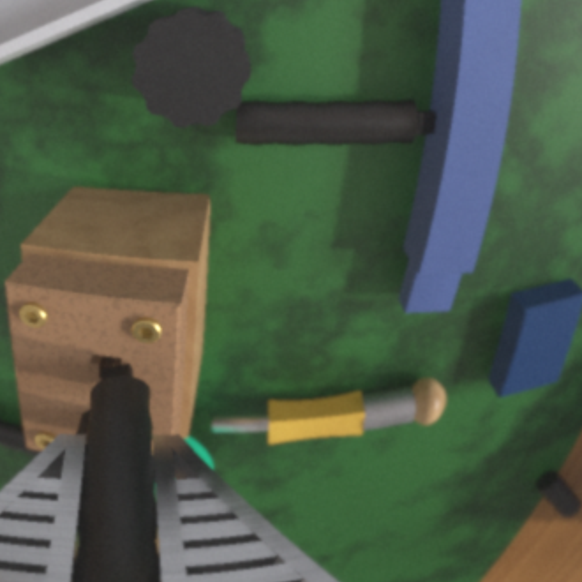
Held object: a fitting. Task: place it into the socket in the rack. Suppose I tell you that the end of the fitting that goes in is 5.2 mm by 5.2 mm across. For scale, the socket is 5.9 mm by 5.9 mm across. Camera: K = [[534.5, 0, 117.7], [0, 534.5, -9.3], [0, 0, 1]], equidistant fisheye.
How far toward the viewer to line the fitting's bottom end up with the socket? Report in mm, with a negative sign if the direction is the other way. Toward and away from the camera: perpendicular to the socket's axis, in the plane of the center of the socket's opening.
0.1
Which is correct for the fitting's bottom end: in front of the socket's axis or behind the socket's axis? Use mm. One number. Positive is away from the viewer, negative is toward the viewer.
0.1
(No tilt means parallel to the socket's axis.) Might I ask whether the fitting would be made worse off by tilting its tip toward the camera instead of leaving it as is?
No
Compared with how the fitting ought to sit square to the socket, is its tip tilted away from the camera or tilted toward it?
Away from the camera
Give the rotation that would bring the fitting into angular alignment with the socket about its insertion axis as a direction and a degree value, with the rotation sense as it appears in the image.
clockwise 18 deg
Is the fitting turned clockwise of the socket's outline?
No.
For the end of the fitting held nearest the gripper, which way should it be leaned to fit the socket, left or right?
left
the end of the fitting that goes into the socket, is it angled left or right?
left
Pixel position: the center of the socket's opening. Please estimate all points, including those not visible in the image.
(105,367)
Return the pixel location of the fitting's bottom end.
(120,375)
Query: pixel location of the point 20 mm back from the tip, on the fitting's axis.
(119,454)
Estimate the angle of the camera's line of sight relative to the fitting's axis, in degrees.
41°
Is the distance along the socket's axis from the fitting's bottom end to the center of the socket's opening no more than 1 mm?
Yes
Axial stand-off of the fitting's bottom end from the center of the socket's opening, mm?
0.6 mm
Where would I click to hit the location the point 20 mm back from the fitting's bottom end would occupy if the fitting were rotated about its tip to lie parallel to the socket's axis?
(91,451)
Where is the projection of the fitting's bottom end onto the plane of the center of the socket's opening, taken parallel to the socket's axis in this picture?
(121,373)
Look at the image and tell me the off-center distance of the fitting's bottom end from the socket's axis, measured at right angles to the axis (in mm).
3.0 mm
